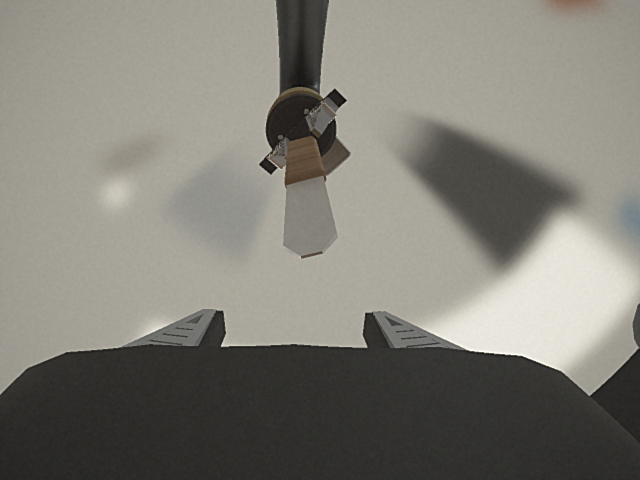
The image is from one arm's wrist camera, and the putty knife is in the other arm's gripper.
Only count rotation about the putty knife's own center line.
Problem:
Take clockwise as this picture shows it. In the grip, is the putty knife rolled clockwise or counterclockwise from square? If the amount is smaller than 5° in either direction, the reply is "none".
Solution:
clockwise
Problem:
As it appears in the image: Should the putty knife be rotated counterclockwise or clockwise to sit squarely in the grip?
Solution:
counterclockwise
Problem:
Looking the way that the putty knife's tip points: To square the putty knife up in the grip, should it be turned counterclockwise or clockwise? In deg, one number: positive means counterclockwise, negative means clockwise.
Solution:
-31
